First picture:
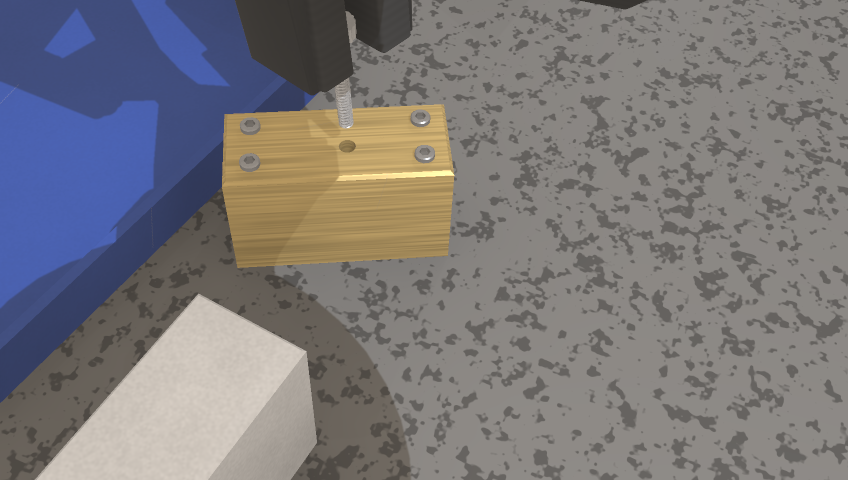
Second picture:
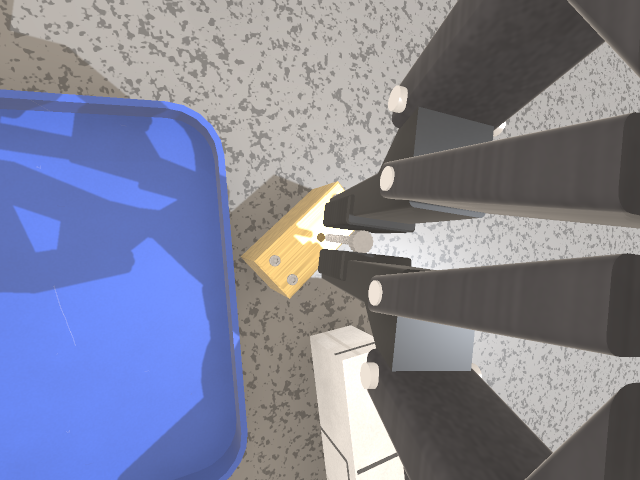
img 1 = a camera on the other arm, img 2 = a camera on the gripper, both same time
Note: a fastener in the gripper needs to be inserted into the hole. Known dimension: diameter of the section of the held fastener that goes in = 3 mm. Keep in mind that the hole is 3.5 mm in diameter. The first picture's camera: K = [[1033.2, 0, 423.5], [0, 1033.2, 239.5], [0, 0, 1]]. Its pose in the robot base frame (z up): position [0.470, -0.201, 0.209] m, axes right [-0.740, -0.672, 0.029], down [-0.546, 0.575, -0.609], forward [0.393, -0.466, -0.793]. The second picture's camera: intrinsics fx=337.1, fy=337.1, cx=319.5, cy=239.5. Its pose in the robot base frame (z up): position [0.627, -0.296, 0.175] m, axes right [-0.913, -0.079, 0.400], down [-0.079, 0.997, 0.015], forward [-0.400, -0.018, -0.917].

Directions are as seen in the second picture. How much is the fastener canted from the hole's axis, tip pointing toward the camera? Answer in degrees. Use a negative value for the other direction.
-1
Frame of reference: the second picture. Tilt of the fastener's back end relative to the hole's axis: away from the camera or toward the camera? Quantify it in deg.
1° toward
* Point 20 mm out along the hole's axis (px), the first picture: (344, 73)
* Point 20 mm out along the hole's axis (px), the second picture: (344, 237)
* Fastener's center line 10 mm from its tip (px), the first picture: (342, 87)
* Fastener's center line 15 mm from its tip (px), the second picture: (346, 239)
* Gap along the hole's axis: 7 mm
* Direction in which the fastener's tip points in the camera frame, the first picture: [0.01, 0.59, 0.80]
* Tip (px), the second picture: (328, 237)
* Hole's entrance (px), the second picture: (320, 237)
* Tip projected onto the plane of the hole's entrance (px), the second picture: (321, 237)
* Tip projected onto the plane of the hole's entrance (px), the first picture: (347, 146)
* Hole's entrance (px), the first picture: (347, 146)
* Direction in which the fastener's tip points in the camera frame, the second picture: [-0.38, -0.06, 0.92]
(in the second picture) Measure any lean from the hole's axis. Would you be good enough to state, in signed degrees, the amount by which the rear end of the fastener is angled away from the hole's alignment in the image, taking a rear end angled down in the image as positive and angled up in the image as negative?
+2°
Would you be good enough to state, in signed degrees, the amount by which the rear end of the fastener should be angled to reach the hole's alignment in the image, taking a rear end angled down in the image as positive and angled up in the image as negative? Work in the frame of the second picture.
-2°
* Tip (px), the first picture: (346, 123)
